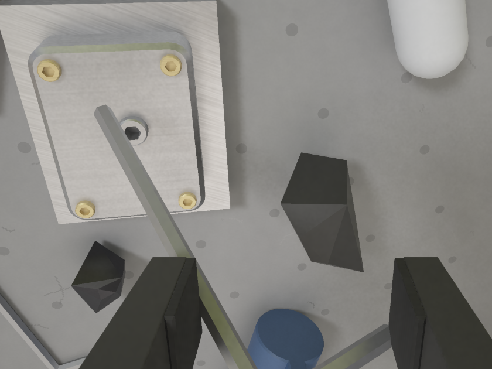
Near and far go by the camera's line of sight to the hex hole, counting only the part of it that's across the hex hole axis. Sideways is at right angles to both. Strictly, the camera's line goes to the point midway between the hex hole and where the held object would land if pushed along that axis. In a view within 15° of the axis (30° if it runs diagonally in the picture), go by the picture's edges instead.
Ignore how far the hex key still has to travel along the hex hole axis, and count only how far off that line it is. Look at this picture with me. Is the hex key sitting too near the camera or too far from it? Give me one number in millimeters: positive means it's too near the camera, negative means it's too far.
+10.4 mm
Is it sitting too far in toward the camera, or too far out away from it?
Too far in toward the camera
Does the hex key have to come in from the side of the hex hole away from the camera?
No
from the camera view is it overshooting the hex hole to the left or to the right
to the left
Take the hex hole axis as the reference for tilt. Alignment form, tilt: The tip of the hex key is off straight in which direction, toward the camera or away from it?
The tip is off straight by 11° toward the camera.
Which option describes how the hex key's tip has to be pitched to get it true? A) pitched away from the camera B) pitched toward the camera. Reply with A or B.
A
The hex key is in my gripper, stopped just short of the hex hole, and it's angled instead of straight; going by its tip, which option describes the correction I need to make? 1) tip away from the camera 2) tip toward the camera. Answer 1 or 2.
1
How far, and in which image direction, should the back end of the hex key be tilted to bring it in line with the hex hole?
30° to the left
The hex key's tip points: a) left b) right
a
